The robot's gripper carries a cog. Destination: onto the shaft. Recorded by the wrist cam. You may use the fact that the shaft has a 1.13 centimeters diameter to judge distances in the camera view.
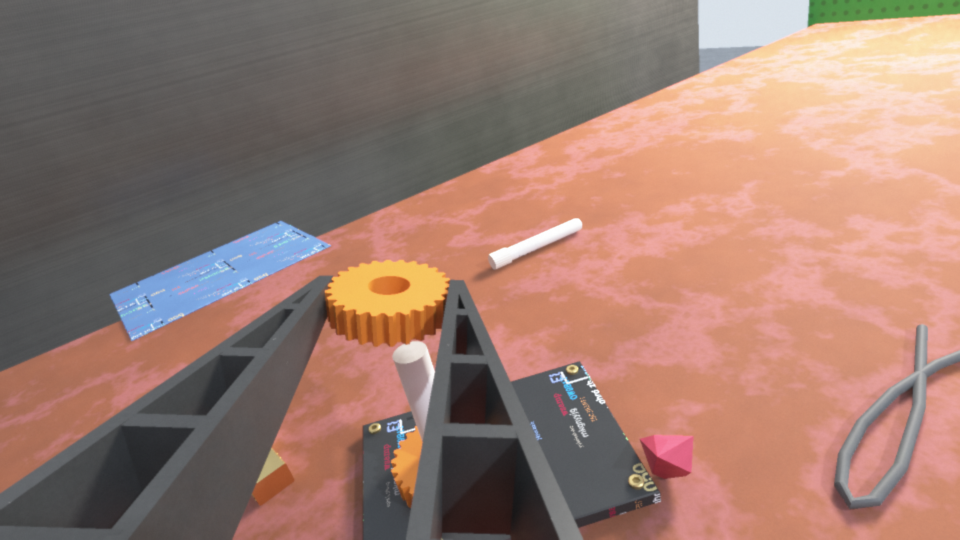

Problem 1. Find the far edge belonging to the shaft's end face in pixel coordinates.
(406, 343)

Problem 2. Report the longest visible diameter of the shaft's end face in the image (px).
36 px

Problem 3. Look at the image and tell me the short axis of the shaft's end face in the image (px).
20 px

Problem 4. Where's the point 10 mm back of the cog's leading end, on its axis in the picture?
(389, 285)

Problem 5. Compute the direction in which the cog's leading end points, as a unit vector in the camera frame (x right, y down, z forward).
[-0.03, 0.90, 0.43]

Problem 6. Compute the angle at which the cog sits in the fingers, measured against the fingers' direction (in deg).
90.0 degrees

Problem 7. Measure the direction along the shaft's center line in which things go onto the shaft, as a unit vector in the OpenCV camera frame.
[0.20, 0.86, 0.46]

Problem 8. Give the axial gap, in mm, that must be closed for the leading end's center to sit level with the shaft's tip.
13.4 mm

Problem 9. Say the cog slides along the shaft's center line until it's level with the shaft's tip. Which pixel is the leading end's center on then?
(401, 347)

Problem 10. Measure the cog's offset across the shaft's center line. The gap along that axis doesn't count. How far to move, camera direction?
4.2 mm toward the camera.

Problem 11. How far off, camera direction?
4.2 mm too far from the camera.

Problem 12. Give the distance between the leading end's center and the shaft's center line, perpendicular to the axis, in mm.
4.6 mm
